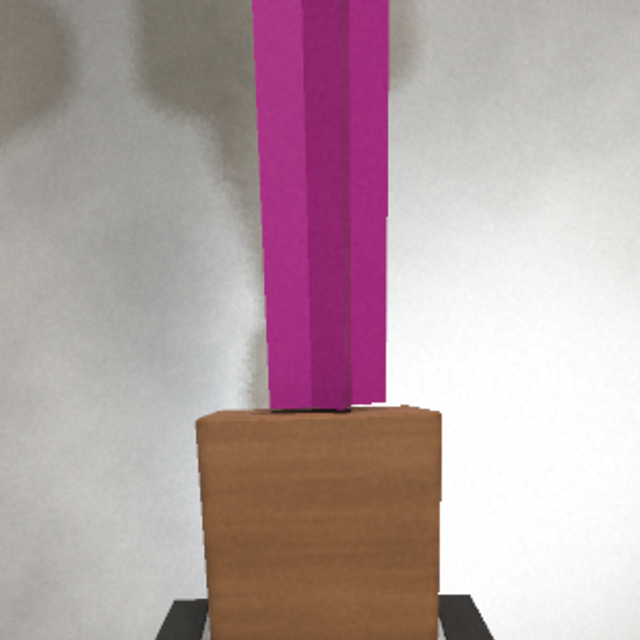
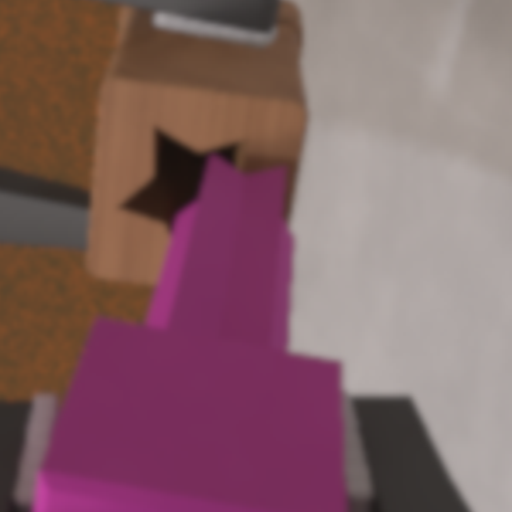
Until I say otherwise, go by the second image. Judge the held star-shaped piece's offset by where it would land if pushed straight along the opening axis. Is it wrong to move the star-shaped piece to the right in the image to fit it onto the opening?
Yes
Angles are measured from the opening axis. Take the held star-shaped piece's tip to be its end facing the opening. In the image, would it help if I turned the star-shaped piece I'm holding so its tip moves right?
No
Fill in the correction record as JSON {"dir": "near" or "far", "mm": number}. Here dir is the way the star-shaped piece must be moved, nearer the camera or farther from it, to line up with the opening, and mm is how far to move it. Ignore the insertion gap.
{"dir": "near", "mm": 2}
